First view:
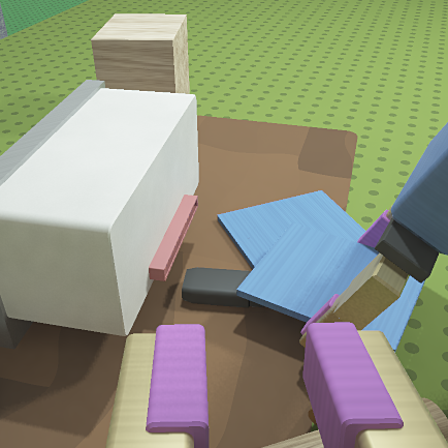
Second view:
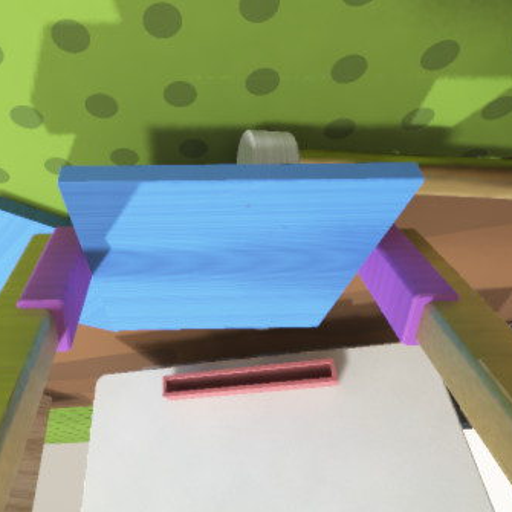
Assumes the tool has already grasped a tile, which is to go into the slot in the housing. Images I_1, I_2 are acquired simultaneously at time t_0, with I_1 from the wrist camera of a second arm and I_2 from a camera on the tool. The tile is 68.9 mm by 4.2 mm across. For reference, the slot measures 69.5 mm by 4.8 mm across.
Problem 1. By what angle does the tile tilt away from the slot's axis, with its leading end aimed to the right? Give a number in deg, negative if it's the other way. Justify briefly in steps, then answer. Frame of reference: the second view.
Leading end at [215, 322]
50 mm back along its center line: [227, 251]
If it were straight, that would be at [164, 256]
The difference has a component of 60.8 px to the right
At about 3.88 px/mm, that's 60.8 / 3.88 = 15.7 mm
Its rear end leans asin(15.7 / 50) = 18° that way, so its leading end points to the left
Answer: -18
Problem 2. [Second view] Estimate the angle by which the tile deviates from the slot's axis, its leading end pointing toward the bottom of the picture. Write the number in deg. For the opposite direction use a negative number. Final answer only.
0
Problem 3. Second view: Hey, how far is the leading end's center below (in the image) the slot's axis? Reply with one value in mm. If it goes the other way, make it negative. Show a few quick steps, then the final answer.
Leading end at [215, 322], slot at [244, 378]
Gap along the axis ≈ 48.0 mm
Pushed straight in, it lands at [244, 359]
Its miss has a component of 19.0 px toward the top of the picture
Scale that way ≈ 2.62 px/mm
Offset = 19.0 / 2.62 = 7.3 mm
Answer: -7.3
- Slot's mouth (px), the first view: [182, 234]
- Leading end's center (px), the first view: [266, 256]
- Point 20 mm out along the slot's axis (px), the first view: [217, 239]
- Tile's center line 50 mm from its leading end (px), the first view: [353, 285]
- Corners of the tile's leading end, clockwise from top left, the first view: [291, 222], [291, 227], [236, 295], [236, 289]
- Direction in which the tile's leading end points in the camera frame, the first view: [-0.85, -0.29, 0.43]
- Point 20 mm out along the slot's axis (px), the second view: [234, 366]
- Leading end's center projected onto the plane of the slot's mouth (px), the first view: [183, 245]
